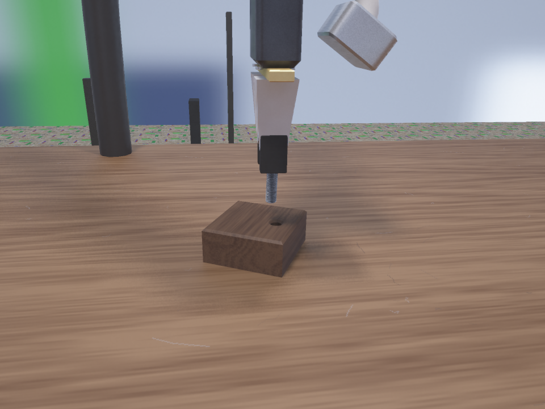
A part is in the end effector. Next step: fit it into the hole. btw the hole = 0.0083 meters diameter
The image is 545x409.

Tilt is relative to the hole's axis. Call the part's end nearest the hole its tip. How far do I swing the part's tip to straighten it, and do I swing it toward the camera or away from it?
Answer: 11°, toward the camera

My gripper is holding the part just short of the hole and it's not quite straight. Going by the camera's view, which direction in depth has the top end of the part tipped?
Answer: Toward the camera

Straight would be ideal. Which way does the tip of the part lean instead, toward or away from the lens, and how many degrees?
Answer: Away from the lens, 11°

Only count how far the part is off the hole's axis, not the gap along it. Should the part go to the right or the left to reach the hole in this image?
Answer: The right

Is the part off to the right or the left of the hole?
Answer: It's off to the left.
